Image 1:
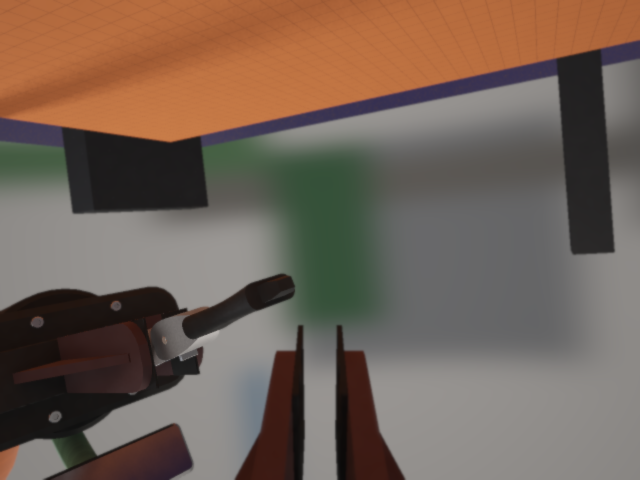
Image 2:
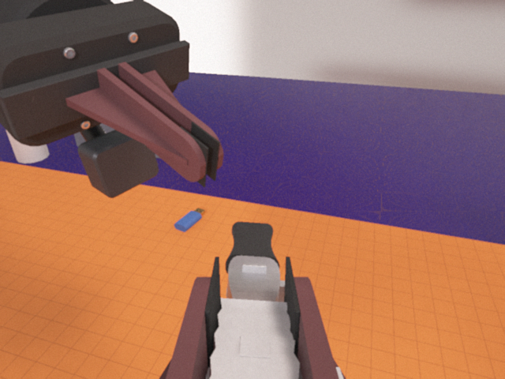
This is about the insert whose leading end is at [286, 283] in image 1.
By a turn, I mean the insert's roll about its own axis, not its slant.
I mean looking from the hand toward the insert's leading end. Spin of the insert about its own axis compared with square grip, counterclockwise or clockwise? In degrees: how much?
clockwise, 4.0°

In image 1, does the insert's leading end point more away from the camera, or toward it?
toward

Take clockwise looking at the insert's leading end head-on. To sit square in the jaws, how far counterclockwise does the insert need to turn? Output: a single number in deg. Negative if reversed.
-4.0

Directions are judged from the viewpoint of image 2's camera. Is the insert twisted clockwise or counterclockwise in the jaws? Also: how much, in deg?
clockwise, 4.0°
